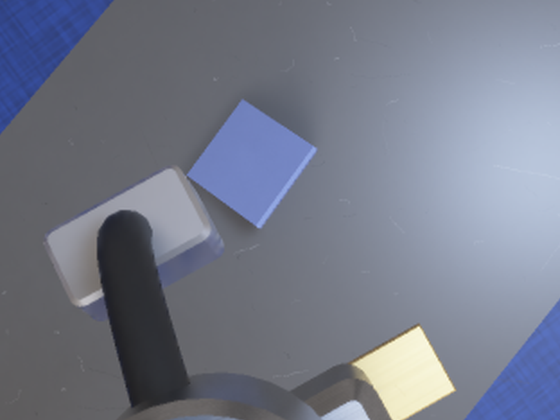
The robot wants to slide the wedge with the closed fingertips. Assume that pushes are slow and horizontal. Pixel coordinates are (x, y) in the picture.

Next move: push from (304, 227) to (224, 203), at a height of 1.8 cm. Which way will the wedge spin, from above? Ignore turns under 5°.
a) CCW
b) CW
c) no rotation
b
